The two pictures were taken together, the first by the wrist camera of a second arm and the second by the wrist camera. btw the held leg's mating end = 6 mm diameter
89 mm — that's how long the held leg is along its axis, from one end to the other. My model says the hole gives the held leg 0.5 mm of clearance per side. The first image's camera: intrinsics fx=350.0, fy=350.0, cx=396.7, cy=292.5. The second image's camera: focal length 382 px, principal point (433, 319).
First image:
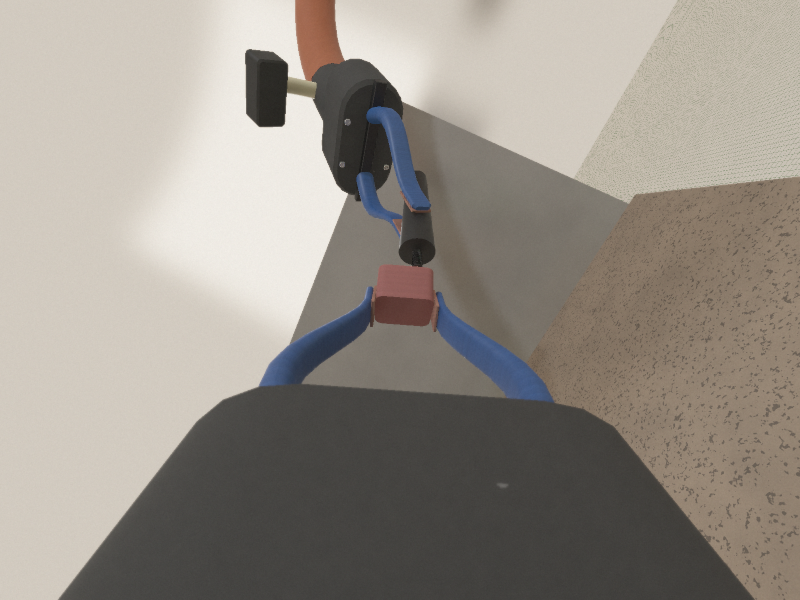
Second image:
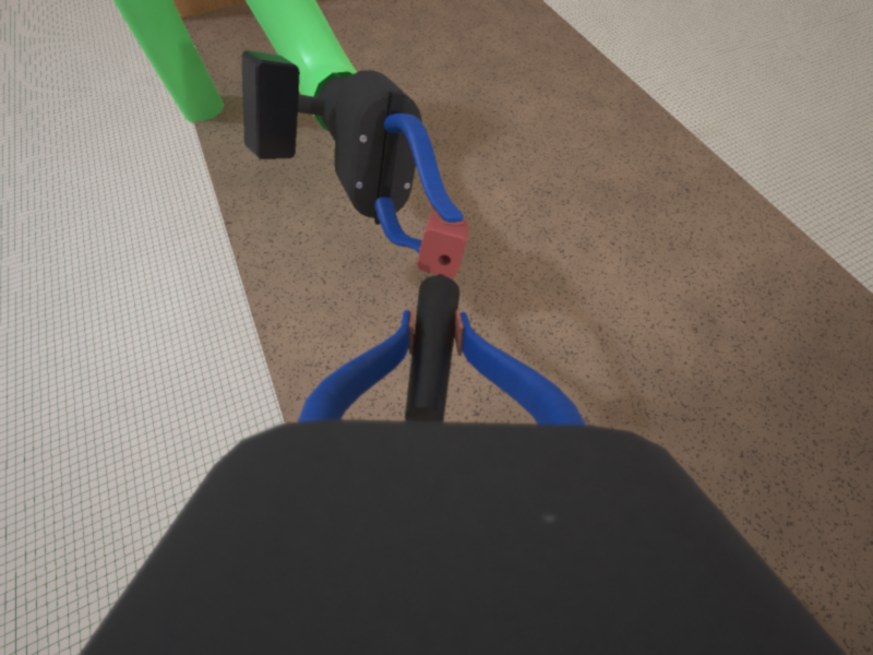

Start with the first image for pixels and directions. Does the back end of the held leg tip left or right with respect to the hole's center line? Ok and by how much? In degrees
1° left
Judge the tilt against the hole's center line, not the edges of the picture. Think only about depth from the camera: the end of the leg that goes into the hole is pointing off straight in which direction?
Toward the camera
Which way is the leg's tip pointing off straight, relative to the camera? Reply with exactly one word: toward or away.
toward
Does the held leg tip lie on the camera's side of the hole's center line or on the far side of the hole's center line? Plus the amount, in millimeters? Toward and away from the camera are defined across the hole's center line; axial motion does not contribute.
0.7 mm to the far side
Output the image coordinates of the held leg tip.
(417, 268)
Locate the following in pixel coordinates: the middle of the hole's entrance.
(409, 283)
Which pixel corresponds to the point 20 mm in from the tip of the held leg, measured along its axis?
(416, 244)
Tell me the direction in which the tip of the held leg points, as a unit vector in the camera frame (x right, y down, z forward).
[-0.03, 0.76, -0.65]
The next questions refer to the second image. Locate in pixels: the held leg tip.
(440, 278)
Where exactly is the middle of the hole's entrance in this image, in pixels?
(444, 260)
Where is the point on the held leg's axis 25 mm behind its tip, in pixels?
(437, 307)
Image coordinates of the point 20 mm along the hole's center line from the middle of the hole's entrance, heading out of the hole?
(440, 281)
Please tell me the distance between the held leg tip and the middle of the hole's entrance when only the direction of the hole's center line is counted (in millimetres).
11.7
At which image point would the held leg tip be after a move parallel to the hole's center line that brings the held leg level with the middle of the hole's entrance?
(443, 266)
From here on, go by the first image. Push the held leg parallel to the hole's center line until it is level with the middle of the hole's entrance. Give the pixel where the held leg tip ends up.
(416, 284)
